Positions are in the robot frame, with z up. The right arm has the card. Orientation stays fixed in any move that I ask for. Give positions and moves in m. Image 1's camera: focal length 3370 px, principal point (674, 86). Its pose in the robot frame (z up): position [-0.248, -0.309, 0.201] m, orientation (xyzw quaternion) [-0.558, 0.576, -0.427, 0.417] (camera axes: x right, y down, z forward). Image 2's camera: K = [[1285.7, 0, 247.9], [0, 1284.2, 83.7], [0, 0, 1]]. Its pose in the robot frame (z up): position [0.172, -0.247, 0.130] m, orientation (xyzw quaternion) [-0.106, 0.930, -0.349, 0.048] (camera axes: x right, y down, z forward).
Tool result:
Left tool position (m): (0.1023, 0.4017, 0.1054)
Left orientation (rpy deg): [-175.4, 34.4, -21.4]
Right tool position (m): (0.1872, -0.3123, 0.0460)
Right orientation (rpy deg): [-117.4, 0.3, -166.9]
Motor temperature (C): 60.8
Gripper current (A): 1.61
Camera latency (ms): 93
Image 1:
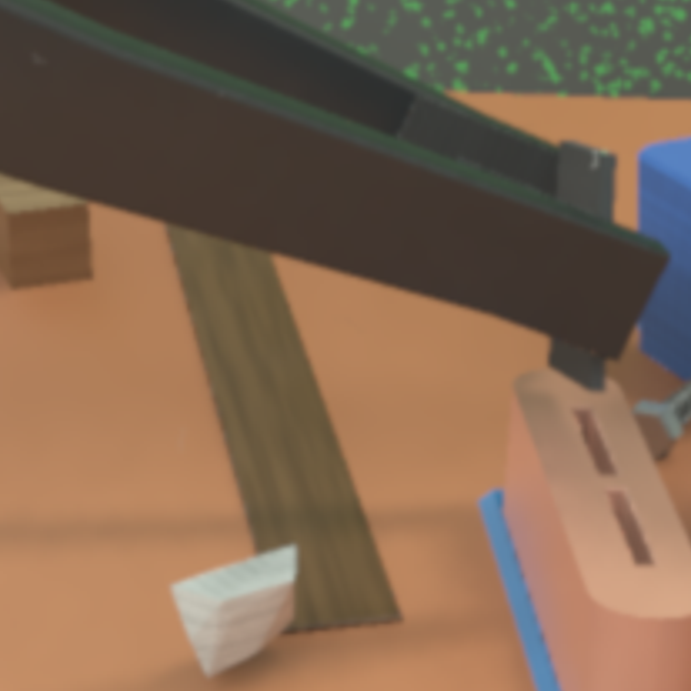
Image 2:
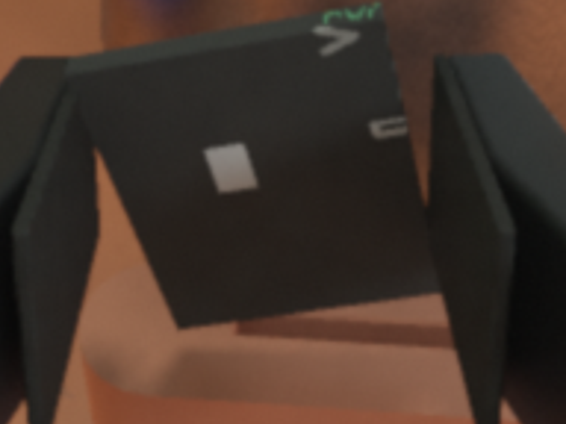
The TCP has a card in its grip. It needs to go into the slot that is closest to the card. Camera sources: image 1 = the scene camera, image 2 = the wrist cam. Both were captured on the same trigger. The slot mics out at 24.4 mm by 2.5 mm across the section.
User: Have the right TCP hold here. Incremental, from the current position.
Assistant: (0.0000, 0.0000, 0.0000)
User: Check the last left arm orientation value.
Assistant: [-175.4, 34.4, -21.4]
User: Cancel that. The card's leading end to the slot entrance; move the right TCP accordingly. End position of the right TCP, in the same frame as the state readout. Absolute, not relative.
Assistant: (0.1821, -0.3149, 0.0392)
